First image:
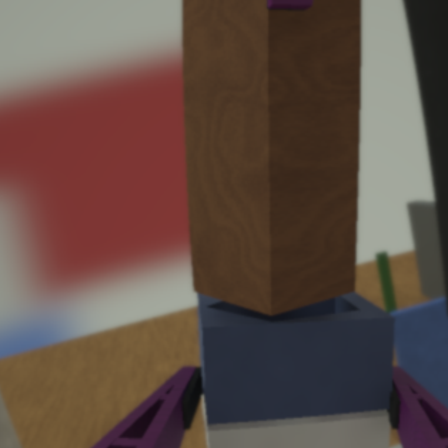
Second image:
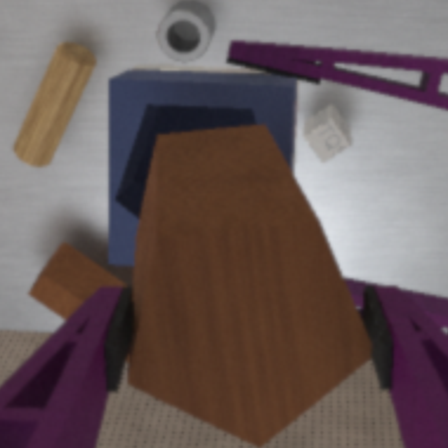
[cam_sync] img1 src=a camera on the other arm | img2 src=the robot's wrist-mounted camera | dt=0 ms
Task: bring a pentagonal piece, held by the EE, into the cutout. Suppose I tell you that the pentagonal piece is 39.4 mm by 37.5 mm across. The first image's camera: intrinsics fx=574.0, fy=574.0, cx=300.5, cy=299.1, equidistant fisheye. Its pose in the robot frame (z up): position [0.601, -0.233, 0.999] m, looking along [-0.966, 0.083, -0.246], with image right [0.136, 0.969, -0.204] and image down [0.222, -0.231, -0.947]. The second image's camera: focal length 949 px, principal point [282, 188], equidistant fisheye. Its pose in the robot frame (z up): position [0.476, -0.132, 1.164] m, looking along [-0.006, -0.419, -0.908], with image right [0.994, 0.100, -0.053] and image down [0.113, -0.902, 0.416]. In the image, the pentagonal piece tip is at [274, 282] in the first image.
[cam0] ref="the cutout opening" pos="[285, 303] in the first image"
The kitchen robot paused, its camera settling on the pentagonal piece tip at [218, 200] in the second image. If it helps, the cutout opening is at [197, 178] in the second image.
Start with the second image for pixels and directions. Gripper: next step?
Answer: Swing the pentagonal piece's back end 10° left and 2° up in the image, pivoting on its tip. Twist it 7° clockwise, as seen from its back end. Shift the pentagonal piece 6 mm left and 4 mm up in the image. Then guide it straight in.
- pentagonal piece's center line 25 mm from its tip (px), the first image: [273, 184]
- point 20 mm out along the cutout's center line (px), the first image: [284, 227]
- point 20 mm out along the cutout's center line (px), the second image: [184, 197]
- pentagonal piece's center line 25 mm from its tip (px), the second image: [225, 233]
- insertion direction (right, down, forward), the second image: [0.05, -0.22, 0.97]
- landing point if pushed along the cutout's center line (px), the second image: [221, 194]
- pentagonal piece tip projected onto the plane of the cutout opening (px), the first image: [275, 308]
